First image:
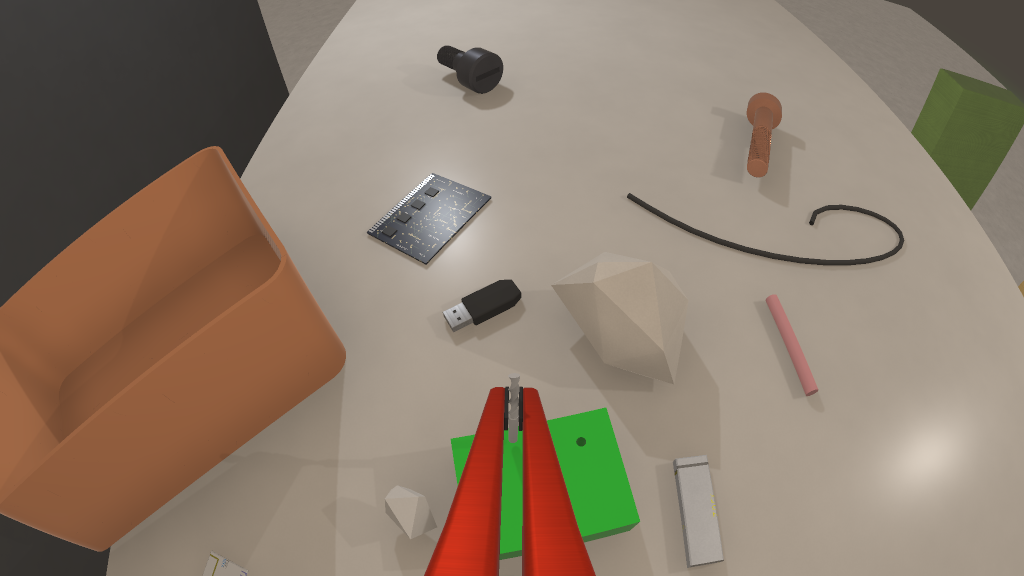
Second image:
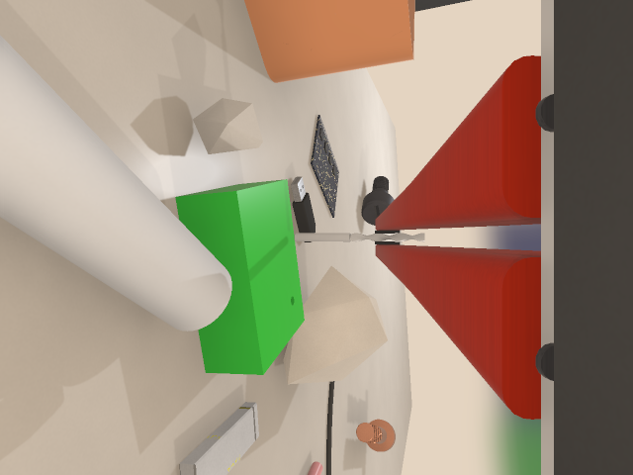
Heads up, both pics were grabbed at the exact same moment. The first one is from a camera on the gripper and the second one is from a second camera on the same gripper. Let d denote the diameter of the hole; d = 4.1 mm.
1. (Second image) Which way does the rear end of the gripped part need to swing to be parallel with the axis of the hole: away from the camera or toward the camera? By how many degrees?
1 deg toward
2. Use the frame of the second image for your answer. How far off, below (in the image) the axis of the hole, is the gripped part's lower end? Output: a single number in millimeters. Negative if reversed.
-27.7
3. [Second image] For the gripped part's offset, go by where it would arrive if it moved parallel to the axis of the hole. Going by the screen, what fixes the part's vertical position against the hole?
Bring it lower
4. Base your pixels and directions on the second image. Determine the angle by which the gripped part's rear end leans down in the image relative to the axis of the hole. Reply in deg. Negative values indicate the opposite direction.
+3
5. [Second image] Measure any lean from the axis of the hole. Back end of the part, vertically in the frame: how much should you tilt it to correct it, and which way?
3°, up
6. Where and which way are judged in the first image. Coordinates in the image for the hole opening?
(581, 441)
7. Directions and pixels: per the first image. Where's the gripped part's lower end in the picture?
(512, 439)
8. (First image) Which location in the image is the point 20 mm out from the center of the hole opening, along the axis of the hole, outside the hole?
(585, 424)
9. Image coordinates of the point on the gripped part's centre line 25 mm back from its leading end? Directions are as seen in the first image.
(513, 415)
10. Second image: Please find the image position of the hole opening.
(292, 300)
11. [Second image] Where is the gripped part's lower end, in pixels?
(295, 237)
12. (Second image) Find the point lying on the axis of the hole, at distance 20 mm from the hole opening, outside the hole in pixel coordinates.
(336, 300)
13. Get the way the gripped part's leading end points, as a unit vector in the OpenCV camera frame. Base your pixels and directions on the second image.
[-0.96, 0.00, 0.26]
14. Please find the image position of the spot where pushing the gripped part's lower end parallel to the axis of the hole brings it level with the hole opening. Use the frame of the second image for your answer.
(289, 237)
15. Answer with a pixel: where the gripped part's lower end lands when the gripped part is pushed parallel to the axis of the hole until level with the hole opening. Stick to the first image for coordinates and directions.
(513, 441)
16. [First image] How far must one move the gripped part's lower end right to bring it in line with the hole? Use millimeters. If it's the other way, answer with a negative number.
+27.7
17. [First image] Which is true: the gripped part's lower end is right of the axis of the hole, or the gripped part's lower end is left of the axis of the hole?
left
